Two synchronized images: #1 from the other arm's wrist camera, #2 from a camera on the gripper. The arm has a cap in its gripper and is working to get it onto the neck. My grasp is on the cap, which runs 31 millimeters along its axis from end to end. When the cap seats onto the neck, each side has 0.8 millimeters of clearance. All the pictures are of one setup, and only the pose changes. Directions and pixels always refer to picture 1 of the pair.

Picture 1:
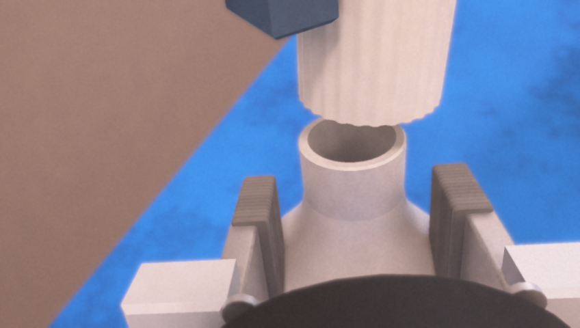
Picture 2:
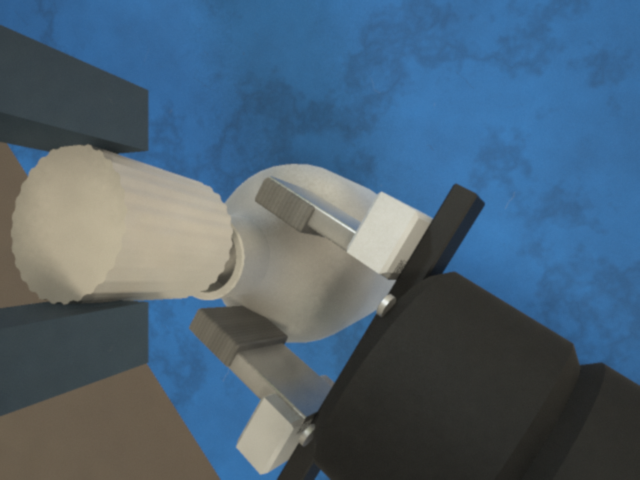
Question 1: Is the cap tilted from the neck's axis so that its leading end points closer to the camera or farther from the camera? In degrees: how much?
3° closer
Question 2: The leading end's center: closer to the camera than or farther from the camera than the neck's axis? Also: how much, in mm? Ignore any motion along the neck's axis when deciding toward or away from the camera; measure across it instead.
2.7 mm farther
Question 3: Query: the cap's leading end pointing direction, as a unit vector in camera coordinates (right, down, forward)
[0.04, 0.83, 0.56]

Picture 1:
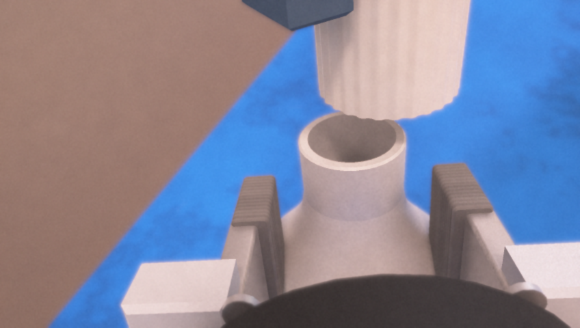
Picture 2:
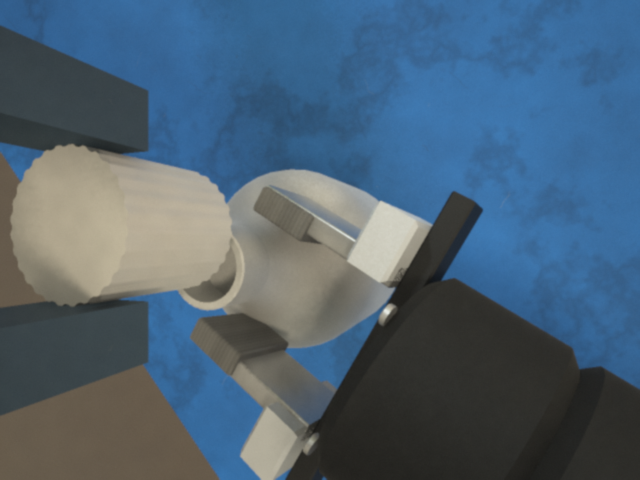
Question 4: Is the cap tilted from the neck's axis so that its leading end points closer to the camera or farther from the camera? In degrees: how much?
0°
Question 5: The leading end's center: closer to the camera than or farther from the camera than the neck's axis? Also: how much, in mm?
5.9 mm farther
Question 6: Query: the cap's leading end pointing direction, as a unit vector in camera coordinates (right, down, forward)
[0.11, 0.80, 0.59]

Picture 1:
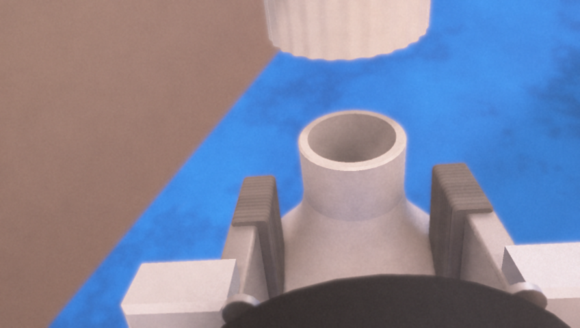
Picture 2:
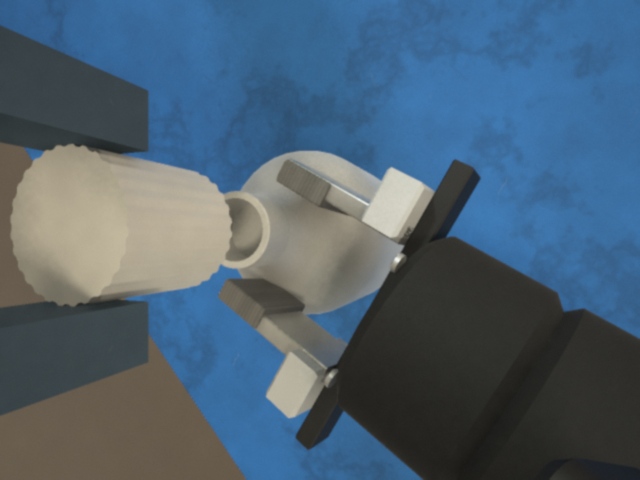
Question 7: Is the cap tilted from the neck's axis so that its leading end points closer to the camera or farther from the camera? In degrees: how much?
0°
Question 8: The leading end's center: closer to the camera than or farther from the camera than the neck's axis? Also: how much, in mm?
0.3 mm closer
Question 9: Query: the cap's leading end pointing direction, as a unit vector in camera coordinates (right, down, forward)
[0.11, 0.80, 0.60]

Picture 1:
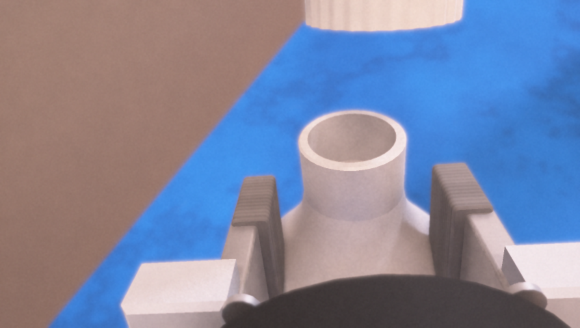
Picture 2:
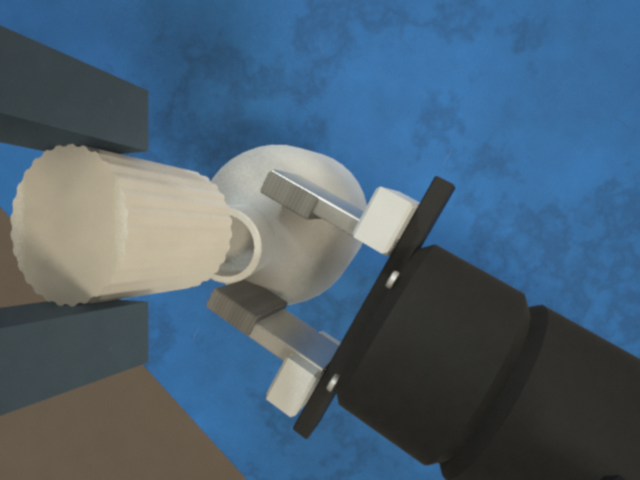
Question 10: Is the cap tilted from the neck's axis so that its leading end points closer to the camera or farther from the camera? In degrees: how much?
12° closer
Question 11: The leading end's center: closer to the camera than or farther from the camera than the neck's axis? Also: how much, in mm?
4.5 mm farther
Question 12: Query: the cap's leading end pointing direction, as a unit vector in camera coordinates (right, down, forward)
[0.06, 0.91, 0.42]

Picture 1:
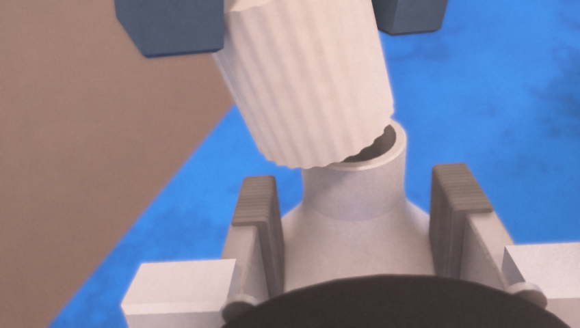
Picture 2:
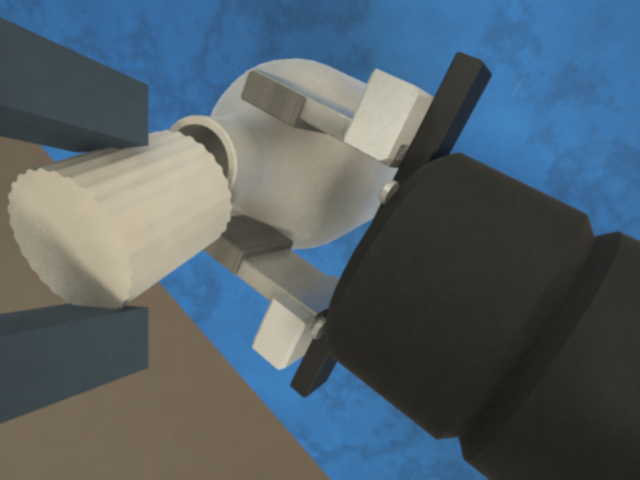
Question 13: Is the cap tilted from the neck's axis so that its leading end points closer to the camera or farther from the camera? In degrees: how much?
5° farther
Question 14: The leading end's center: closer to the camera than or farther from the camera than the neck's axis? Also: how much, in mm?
2.6 mm closer
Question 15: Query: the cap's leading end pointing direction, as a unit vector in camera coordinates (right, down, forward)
[0.32, 0.71, 0.63]
